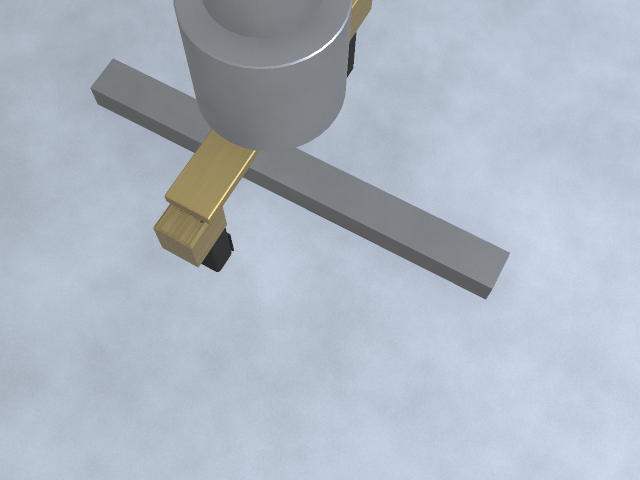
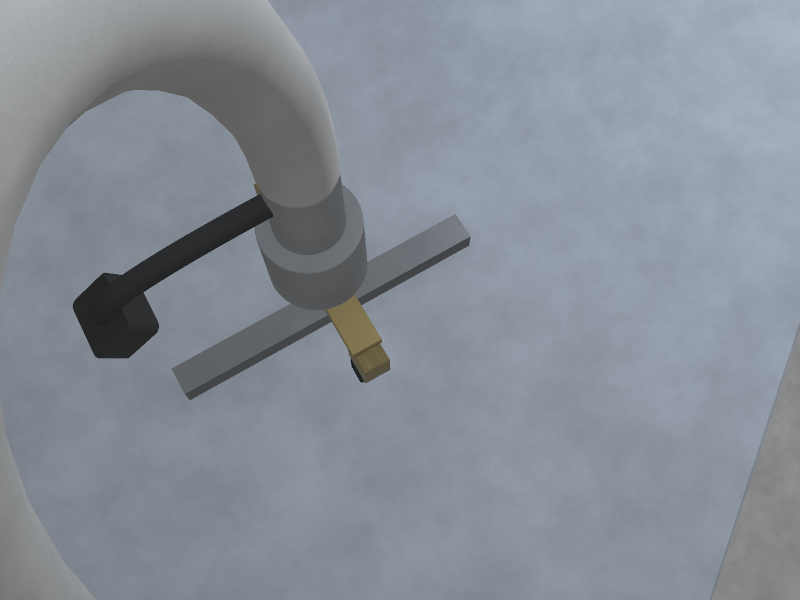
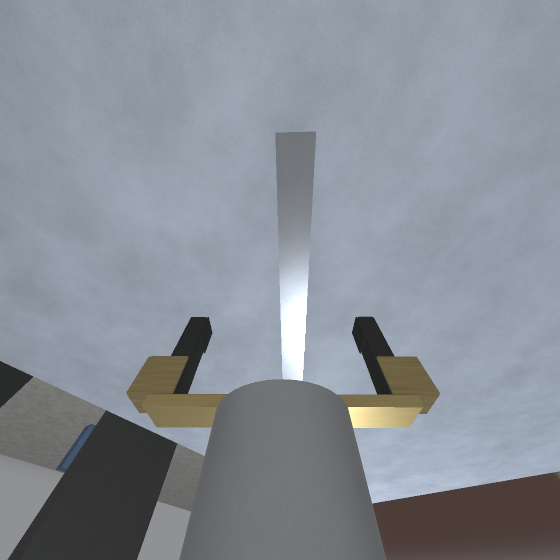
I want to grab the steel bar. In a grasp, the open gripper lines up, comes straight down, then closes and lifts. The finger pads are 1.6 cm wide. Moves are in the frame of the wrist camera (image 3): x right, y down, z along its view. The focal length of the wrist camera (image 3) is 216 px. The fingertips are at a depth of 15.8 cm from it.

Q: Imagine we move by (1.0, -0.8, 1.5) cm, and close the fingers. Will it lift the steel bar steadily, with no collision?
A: No
